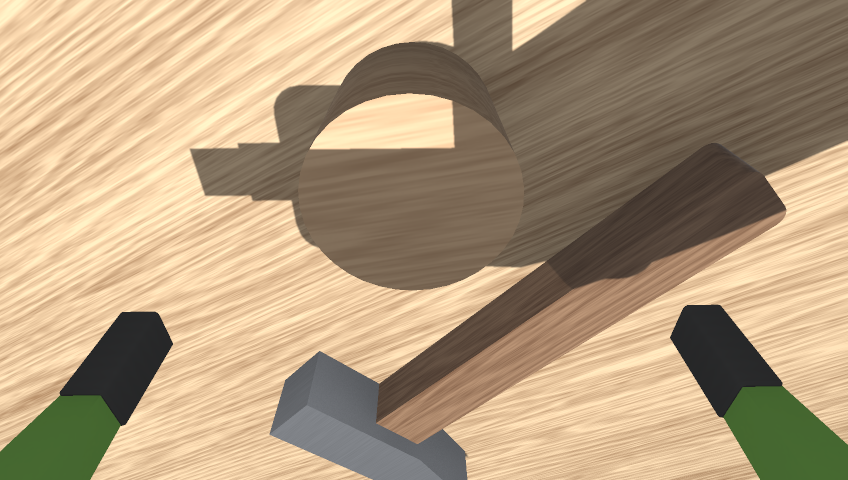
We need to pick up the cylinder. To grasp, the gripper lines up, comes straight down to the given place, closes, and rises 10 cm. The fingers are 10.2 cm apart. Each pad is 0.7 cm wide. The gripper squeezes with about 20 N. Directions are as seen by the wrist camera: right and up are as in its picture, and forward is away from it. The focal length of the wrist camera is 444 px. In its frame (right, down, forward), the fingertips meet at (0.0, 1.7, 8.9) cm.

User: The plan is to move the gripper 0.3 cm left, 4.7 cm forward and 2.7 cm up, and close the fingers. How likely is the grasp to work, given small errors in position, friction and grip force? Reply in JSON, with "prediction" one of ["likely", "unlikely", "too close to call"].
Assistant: {"prediction": "too close to call"}
